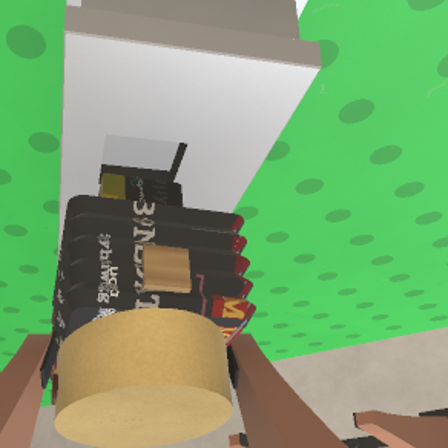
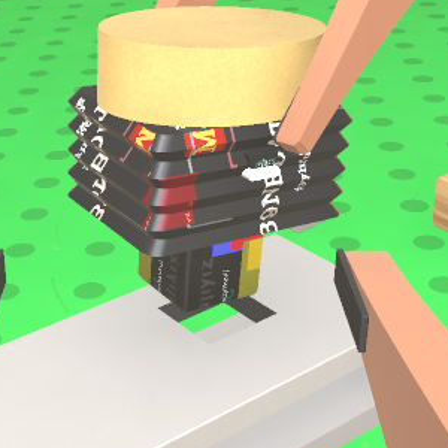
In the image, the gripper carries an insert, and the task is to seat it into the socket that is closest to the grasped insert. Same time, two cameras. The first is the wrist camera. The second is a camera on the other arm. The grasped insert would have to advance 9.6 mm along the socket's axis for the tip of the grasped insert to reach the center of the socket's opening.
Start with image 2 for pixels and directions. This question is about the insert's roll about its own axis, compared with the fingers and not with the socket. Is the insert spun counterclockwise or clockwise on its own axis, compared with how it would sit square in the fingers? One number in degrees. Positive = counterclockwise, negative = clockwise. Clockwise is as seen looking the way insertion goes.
-13

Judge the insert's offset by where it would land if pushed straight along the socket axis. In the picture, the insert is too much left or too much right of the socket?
Too much left

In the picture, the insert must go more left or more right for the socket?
More right

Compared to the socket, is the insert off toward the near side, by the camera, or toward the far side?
Toward the near side, 2.4 mm.

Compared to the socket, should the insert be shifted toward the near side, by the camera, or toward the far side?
Toward the far side, 2.4 mm.

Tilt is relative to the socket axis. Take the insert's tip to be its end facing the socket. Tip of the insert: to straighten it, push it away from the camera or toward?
Away

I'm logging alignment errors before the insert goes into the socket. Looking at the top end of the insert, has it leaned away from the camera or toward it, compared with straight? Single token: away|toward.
away

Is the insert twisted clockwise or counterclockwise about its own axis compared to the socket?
clockwise

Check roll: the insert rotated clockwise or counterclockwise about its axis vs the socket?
clockwise

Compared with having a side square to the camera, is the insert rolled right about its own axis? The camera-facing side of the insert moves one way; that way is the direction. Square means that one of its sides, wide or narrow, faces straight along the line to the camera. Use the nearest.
yes

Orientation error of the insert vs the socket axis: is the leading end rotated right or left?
left
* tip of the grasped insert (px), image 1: [134, 202]
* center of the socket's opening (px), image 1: [140, 165]
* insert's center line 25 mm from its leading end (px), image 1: [136, 272]
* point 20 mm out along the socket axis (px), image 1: [140, 223]
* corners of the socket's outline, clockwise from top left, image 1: [105, 134], [188, 143], [170, 191], [98, 184]
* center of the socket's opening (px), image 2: [216, 310]
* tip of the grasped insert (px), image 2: [196, 285]
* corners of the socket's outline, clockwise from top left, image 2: [157, 308], [223, 280], [277, 313], [209, 344]
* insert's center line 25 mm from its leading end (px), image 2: [203, 199]
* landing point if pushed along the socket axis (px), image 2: [198, 316]
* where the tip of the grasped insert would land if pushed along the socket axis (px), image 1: [134, 175]

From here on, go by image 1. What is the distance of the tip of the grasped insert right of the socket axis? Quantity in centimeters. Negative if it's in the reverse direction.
-0.20

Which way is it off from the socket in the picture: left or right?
Left

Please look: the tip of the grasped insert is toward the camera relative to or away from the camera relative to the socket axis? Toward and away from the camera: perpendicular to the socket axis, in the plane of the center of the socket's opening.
away

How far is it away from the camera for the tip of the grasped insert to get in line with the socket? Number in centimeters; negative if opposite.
-0.53
